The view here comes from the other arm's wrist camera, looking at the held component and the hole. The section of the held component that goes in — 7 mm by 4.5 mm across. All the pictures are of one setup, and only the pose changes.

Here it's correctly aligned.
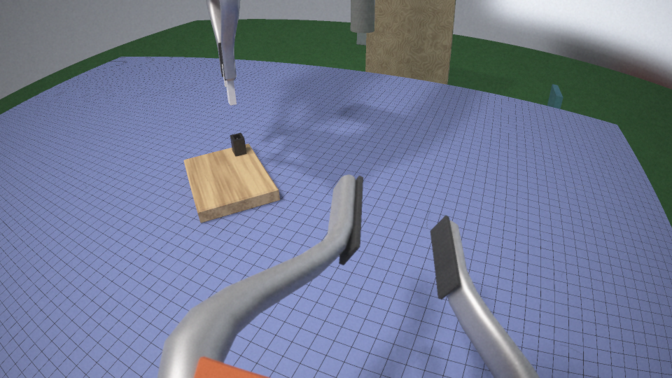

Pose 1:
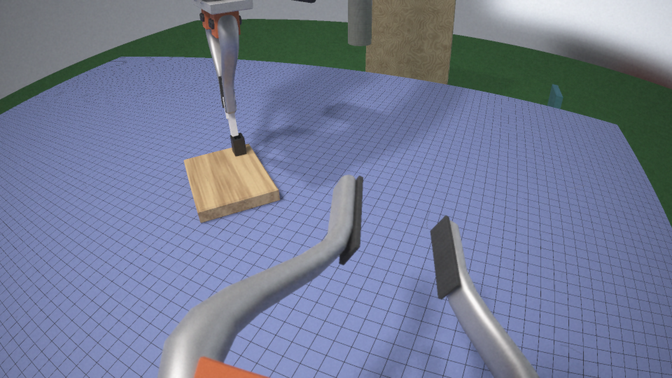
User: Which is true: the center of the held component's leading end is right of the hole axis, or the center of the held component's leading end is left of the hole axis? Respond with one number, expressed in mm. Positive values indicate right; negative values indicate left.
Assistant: -1.6
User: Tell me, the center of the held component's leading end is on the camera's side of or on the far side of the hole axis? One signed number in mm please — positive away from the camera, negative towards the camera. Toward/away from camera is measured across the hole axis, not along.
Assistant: 1.2

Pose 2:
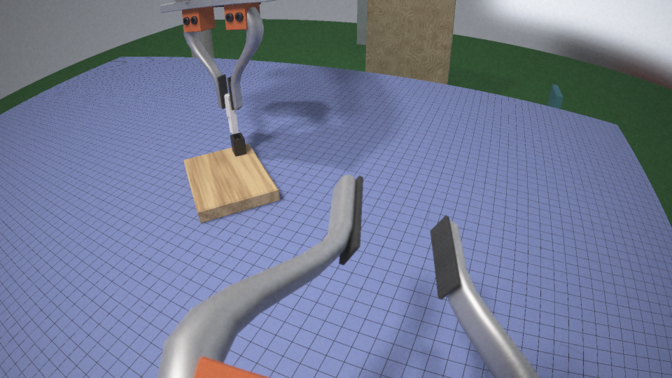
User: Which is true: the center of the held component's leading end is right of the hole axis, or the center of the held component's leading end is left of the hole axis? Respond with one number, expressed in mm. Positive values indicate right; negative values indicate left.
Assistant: -1.6
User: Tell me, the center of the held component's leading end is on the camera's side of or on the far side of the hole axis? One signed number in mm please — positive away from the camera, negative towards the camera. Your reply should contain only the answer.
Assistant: 6.5

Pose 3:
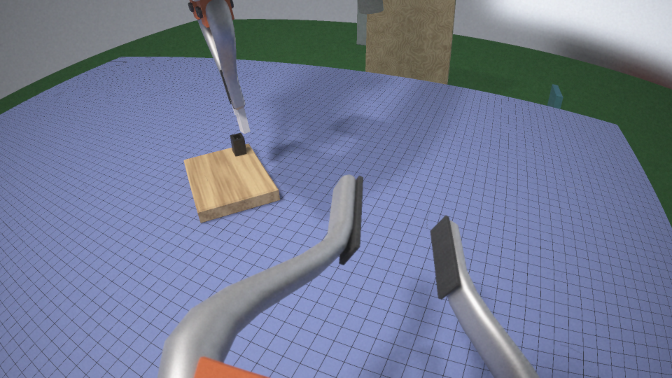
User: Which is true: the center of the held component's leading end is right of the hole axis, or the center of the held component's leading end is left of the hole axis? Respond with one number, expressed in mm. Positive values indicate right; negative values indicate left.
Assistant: 6.2
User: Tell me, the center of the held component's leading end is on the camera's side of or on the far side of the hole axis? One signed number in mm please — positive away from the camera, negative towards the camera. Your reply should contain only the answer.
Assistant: -24.4

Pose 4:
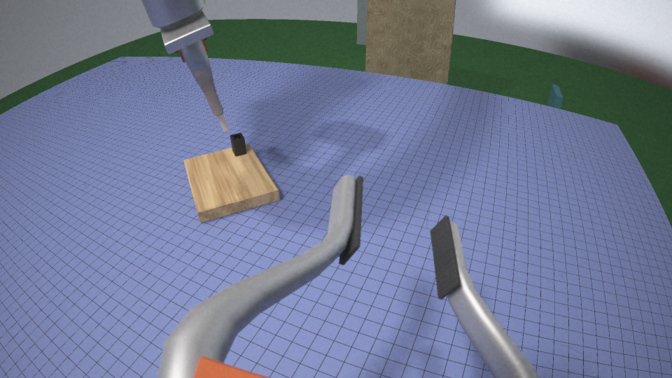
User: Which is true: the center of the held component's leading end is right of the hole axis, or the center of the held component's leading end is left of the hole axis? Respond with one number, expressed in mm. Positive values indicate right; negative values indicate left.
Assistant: -7.1

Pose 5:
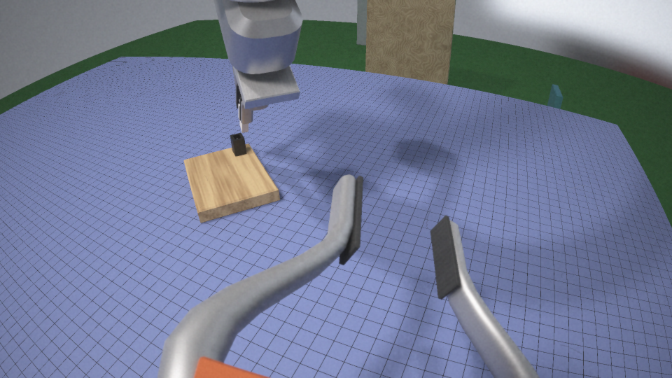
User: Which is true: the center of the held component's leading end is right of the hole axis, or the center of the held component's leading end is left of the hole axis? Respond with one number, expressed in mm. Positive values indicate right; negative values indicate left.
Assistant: 5.8
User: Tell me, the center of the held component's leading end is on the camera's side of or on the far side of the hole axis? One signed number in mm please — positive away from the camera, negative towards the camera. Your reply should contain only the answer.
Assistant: -10.2

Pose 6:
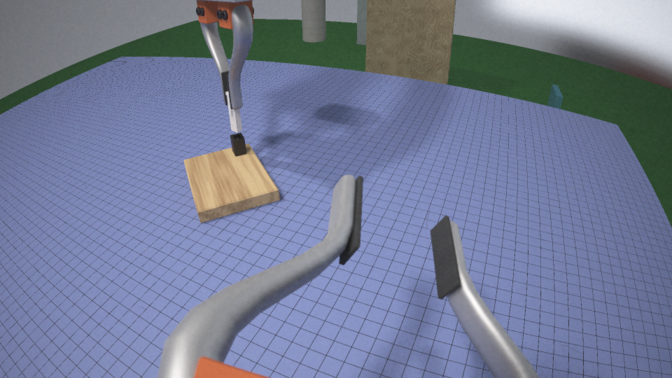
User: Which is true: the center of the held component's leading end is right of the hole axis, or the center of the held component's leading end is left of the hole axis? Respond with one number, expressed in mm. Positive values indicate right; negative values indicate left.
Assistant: 0.4
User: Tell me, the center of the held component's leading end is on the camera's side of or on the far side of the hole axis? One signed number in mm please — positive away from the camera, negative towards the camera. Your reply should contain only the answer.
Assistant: -2.6

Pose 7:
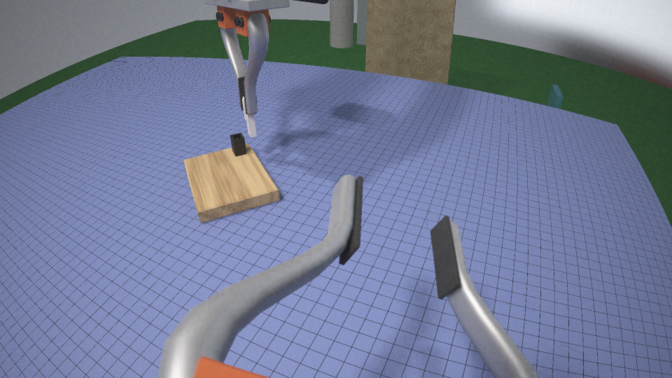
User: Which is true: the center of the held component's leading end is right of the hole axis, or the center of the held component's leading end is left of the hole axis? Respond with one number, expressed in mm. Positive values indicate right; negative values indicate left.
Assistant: 11.3
